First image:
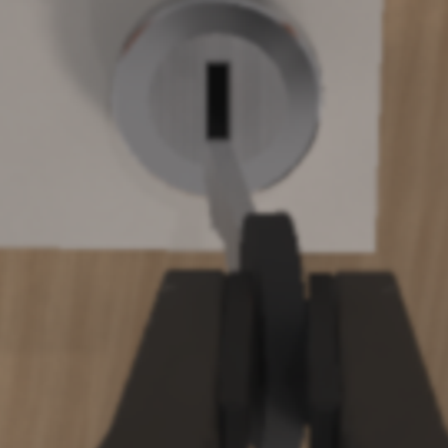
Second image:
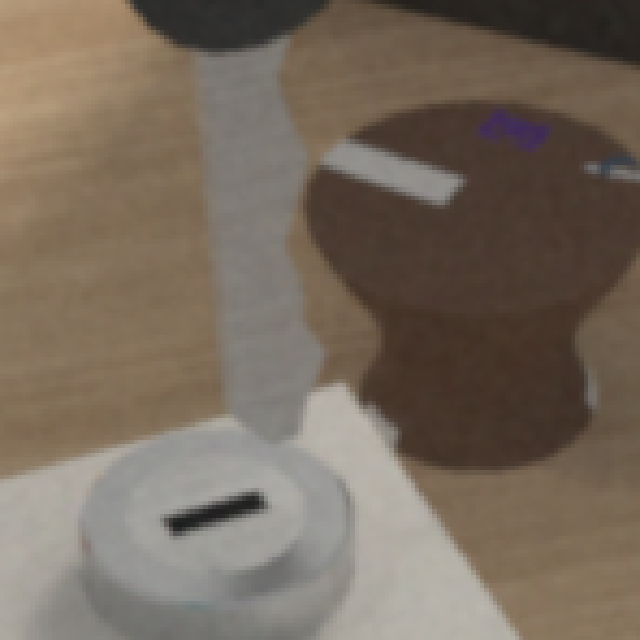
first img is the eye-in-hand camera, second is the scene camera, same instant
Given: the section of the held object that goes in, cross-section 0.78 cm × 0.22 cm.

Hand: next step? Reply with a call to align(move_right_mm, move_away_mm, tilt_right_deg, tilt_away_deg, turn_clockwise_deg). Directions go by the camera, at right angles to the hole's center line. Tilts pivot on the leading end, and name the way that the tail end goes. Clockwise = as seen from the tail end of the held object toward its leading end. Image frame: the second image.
align(-5.1, -2.0, 3, -7, 0)
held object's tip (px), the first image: (215, 172)
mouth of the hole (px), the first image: (217, 101)
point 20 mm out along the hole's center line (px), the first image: (211, 161)
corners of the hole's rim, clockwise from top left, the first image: (205, 61), (230, 61), (230, 140), (204, 140)
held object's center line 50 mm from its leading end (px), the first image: (282, 366)
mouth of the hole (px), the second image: (215, 513)
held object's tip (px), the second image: (280, 433)
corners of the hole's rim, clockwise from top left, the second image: (159, 518), (258, 489), (271, 509), (172, 538)
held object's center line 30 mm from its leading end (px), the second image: (250, 84)
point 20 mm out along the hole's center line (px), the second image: (208, 306)
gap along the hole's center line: 6.0 mm
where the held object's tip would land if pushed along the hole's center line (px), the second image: (281, 494)
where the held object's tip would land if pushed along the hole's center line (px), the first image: (217, 153)
